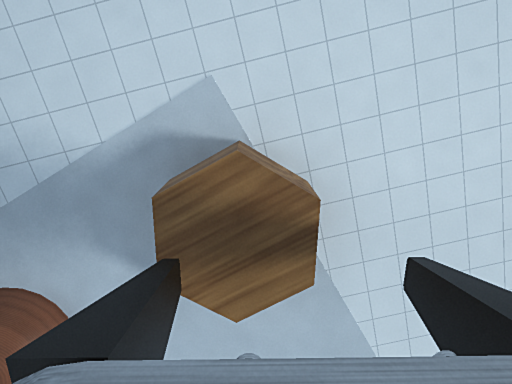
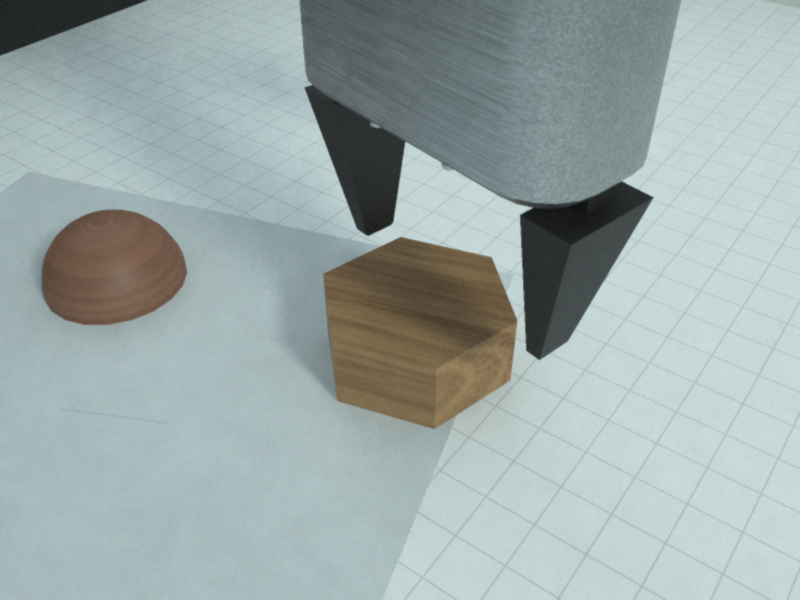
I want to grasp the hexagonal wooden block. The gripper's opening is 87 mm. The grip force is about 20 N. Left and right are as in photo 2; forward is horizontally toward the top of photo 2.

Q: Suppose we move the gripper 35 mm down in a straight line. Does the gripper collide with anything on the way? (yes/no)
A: yes
